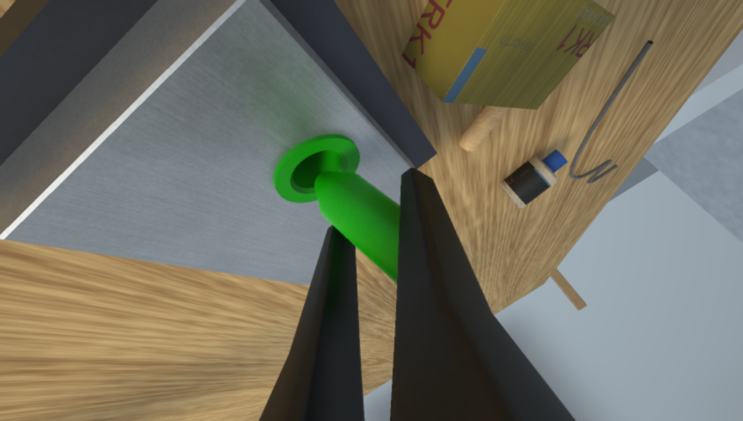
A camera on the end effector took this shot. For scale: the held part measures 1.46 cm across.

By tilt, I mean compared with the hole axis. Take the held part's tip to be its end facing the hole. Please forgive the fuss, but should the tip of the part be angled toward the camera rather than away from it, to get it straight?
Yes
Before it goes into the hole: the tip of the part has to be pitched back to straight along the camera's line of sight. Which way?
Toward the lens
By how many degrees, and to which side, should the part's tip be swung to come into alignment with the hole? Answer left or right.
15 degrees, right
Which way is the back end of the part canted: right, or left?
It's canted right.
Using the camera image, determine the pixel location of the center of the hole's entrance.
x=319, y=172
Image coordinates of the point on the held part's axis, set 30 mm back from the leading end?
x=395, y=240
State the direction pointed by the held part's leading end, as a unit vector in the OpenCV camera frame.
[-0.63, -0.50, 0.59]
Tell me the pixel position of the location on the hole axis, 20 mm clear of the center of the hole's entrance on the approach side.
x=350, y=227
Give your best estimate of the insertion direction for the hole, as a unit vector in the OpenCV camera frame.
[-0.47, -0.76, 0.45]
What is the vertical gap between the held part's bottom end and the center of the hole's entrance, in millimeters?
3.5 mm
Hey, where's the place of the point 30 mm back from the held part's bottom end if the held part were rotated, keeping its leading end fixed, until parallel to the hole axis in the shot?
x=374, y=270
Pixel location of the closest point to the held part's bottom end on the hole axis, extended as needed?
x=324, y=181
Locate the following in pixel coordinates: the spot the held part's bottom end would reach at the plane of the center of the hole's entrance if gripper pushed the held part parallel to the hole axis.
x=319, y=172
